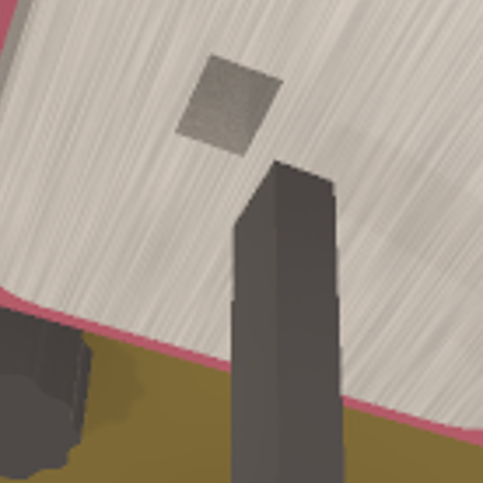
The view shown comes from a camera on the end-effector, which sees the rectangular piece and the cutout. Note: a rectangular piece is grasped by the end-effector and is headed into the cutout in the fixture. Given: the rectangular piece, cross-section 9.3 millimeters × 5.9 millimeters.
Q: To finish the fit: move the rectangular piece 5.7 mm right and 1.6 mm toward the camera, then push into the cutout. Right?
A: Not yet. That move goes the wrong way. Tilt the rectangular piece's back end 3 degrees left, pivoting on its tip. Twist it 4 degrees counterclockwise, as seen from its back end. Shift the rectangular piece 5.7 mm left and 1.6 mm toward the camera. Then push it straight in.
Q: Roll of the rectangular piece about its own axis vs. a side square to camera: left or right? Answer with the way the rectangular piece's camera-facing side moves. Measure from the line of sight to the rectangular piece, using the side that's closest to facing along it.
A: right
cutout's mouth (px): [228, 107]
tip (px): [282, 204]
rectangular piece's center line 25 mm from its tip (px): [285, 423]
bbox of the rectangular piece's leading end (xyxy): [232, 159, 334, 246]
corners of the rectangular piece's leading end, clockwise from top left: [274, 159], [334, 181], [290, 246], [232, 226]
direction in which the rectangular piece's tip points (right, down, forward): [-0.06, -0.87, 0.50]
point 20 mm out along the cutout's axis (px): [213, 270]
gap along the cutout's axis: 9.9 mm
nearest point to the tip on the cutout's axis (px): [221, 185]
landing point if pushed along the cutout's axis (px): [287, 127]
